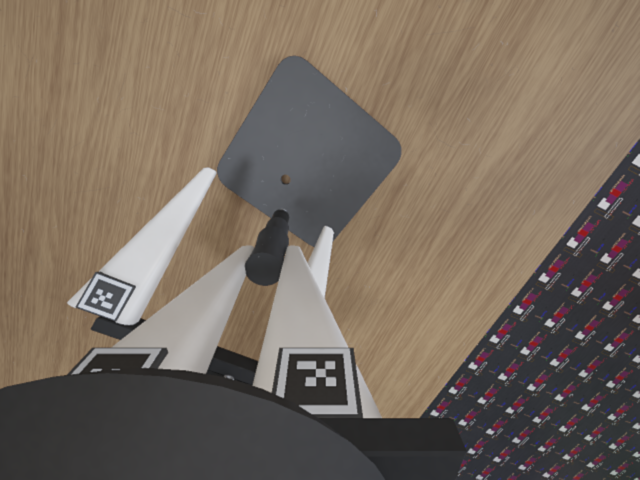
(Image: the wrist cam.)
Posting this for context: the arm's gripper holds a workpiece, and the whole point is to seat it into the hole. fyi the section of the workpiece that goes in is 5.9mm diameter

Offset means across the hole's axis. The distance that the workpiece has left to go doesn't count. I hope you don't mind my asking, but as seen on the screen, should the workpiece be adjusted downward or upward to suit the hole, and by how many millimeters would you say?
Upward, 15.9 mm
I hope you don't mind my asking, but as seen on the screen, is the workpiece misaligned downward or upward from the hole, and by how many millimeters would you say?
Downward, 15.9 mm
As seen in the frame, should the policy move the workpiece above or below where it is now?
Above
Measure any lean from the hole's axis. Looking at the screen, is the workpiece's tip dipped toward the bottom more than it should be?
No
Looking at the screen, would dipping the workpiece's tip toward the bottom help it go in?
Yes
